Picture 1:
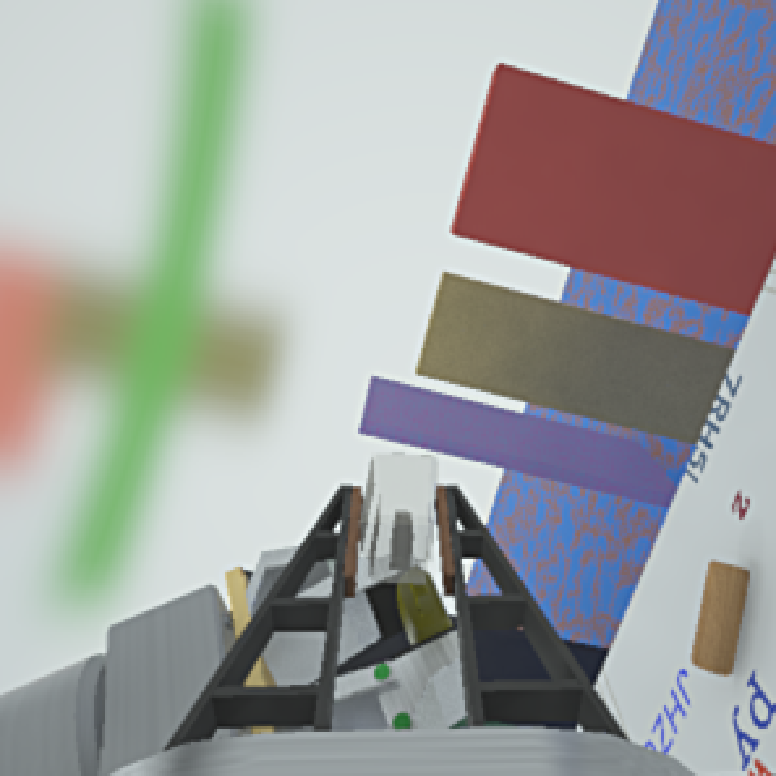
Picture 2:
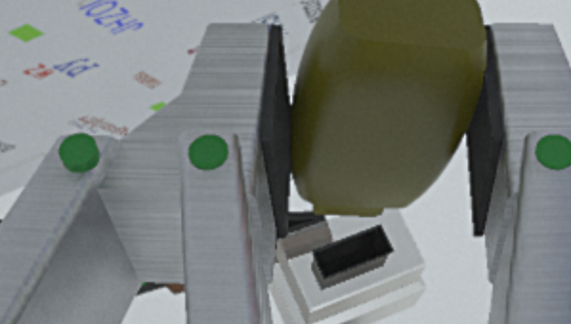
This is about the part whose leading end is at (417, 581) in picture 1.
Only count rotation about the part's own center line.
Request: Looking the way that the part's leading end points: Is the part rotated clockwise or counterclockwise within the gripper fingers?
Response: counterclockwise

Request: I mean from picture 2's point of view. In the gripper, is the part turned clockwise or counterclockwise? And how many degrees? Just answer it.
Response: counterclockwise, 3.8°
